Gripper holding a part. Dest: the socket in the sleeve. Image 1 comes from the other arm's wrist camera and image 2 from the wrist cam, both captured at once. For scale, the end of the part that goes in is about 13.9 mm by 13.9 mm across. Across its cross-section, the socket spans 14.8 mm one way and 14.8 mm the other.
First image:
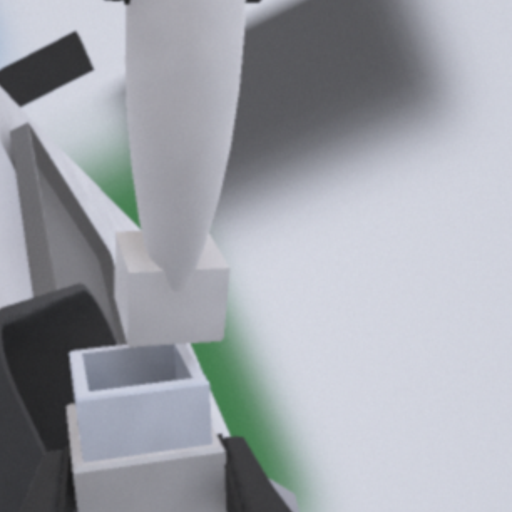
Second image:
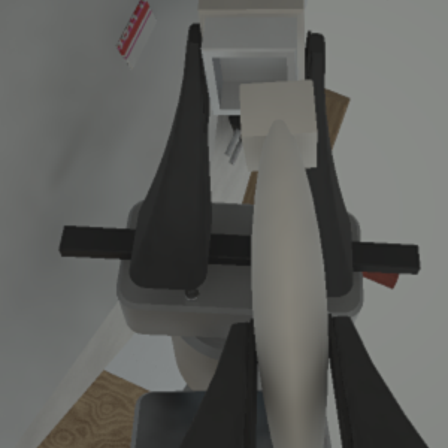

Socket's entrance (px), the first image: [134, 365]
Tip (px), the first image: [166, 320]
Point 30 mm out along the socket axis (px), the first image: [117, 163]
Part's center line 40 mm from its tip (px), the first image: [180, 40]
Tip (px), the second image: [277, 100]
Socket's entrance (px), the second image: [251, 84]
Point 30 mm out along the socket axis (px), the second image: [243, 202]
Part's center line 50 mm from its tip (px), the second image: [292, 351]
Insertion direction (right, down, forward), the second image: [0.01, -0.82, 0.57]
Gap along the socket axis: 0.6 cm
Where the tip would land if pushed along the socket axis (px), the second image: [278, 80]
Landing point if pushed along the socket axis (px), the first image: [169, 357]

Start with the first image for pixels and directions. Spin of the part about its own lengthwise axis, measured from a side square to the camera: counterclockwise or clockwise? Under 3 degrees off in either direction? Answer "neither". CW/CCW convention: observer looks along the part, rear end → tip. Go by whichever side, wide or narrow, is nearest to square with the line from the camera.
Counterclockwise

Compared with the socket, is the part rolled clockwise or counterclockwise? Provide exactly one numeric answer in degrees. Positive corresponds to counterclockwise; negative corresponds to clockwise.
0.6

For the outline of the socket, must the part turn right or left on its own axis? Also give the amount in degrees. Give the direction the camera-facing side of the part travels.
Left, 0.6 degrees

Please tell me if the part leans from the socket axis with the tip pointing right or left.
Left

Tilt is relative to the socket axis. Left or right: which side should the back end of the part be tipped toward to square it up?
Left

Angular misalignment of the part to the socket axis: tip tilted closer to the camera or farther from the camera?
Farther

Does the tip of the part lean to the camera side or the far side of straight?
It leans to the far side, by 10.8°.

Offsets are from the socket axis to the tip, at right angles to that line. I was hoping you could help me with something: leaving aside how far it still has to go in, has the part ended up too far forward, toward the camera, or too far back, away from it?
back

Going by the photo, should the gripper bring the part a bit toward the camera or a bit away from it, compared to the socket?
A bit toward the camera, 2 mm.

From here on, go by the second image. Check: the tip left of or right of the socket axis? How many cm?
Right, 0.5 cm
